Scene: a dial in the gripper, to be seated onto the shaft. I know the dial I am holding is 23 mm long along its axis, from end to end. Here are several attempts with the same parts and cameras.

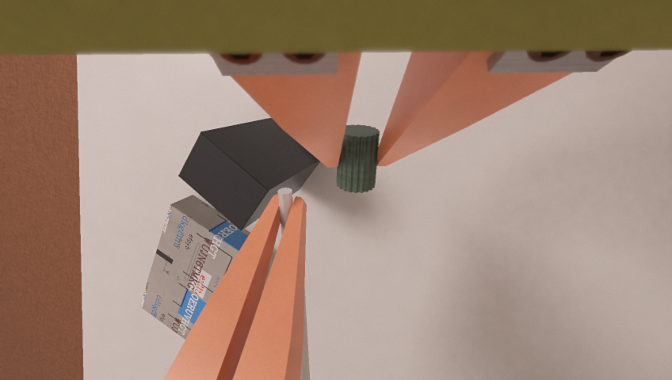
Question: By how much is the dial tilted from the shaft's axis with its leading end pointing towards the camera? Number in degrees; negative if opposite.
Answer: -1
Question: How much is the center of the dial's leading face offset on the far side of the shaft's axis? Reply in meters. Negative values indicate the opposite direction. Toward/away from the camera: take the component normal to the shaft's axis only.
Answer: +0.0016
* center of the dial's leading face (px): (355, 184)
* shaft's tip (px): (285, 190)
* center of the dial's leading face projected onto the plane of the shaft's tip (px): (355, 187)
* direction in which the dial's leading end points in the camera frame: [-0.02, 0.89, 0.46]

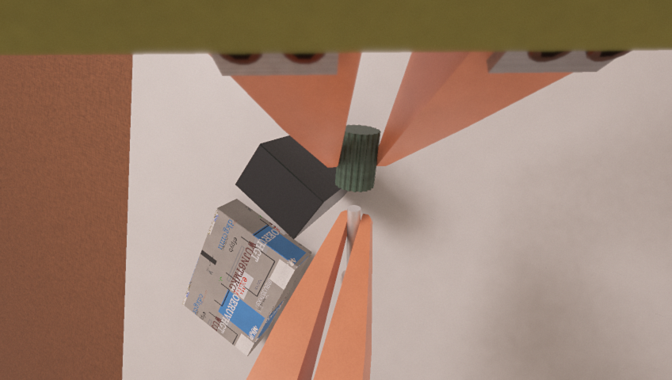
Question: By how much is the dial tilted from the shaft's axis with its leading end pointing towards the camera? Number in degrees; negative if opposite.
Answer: +2
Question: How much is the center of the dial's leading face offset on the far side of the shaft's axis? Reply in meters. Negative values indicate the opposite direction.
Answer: +0.0012
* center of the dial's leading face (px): (354, 184)
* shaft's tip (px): (354, 208)
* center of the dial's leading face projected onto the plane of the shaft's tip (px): (354, 207)
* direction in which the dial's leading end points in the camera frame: [-0.07, 0.91, 0.40]

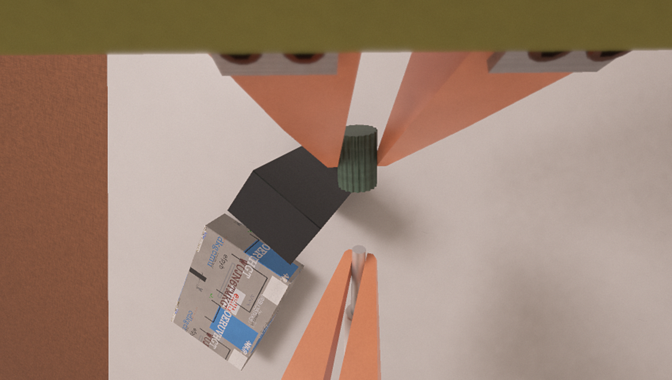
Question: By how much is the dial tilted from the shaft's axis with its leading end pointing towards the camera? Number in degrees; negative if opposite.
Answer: +1
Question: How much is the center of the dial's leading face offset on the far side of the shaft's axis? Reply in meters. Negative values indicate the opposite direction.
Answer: +0.0118
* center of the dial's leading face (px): (357, 184)
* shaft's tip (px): (359, 249)
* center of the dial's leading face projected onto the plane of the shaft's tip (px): (356, 233)
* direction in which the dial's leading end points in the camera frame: [0.05, 0.89, 0.44]

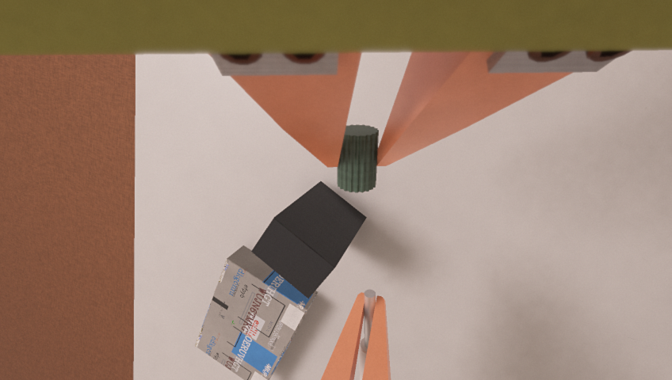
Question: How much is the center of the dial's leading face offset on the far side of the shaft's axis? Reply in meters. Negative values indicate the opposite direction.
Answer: -0.0020
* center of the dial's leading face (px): (356, 184)
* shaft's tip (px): (369, 293)
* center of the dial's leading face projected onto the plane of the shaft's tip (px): (358, 296)
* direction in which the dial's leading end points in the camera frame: [0.00, 0.90, 0.44]

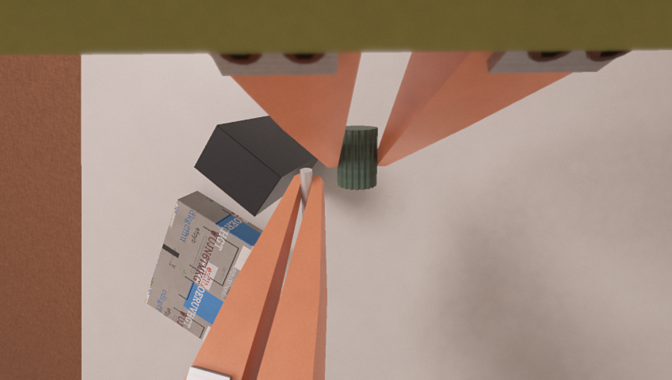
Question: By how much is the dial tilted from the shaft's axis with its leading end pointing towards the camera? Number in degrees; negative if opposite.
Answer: +8
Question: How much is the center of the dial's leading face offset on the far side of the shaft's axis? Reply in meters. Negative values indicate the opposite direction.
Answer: -0.0200
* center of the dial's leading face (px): (357, 184)
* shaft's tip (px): (306, 170)
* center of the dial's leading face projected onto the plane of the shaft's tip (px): (356, 187)
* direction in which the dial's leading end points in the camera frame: [0.02, 0.96, 0.30]

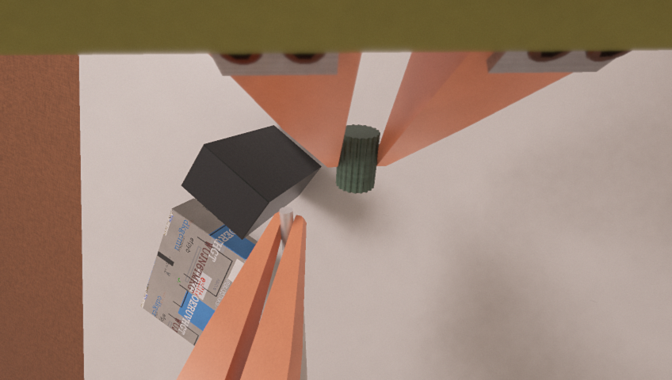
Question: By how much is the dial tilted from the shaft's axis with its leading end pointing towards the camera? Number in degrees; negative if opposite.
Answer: -3
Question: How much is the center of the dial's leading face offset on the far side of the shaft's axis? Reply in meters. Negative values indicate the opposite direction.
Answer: +0.0002
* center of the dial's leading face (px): (355, 184)
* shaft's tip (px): (286, 210)
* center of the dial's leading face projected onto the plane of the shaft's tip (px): (354, 208)
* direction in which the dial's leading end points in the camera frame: [-0.05, 0.87, 0.49]

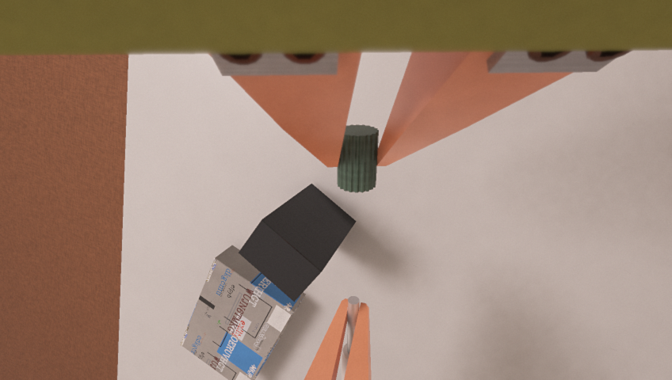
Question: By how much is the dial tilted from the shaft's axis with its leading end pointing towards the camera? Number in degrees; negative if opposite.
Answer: 0
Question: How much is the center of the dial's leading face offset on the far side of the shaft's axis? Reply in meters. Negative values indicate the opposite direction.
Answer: 0.0000
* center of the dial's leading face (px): (356, 184)
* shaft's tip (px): (353, 300)
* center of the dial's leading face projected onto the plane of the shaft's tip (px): (353, 300)
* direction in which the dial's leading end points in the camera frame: [0.00, 0.90, 0.44]

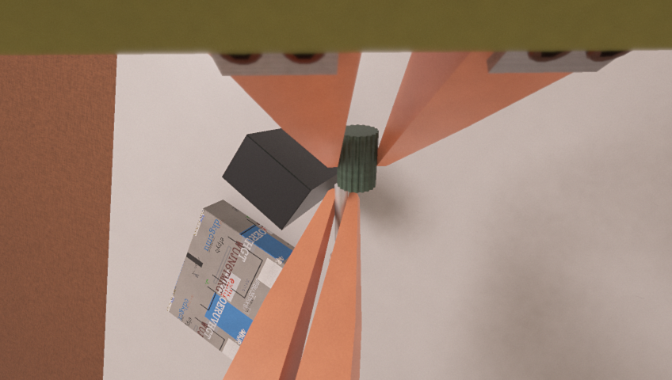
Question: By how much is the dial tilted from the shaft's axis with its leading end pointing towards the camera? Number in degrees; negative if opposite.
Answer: -4
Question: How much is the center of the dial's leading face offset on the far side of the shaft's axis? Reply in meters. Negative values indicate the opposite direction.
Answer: -0.0047
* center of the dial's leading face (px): (356, 184)
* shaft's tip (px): (341, 185)
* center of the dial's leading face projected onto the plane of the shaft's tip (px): (356, 189)
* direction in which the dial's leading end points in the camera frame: [0.00, 0.89, 0.45]
